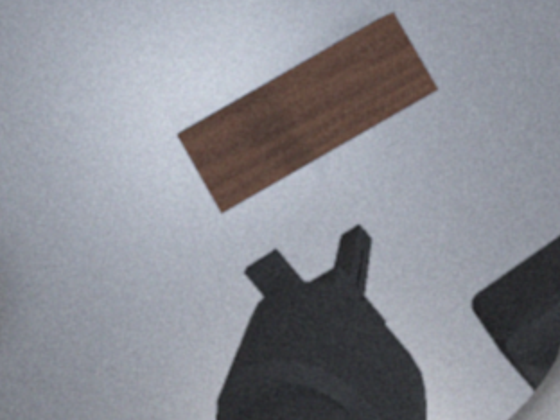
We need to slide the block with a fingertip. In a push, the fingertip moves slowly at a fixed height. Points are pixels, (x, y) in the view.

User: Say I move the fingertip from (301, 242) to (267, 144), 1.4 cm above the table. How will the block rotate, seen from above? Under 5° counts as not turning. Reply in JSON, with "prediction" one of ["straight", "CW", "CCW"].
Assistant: {"prediction": "CW"}
